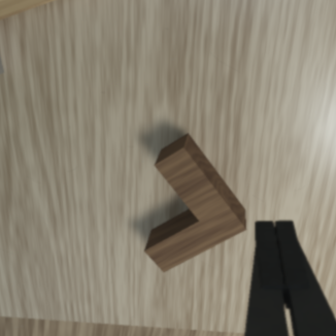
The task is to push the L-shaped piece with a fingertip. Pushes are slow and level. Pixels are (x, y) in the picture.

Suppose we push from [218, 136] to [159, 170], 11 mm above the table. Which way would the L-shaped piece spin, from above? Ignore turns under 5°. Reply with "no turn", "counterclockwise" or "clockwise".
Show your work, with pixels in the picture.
In the picture, it goes mostly left.
The center of mass is at [195, 208].
The push's line passes above the center of mass.
Pushing left, above the center of mass, turns it counterclockwise.
Answer: counterclockwise
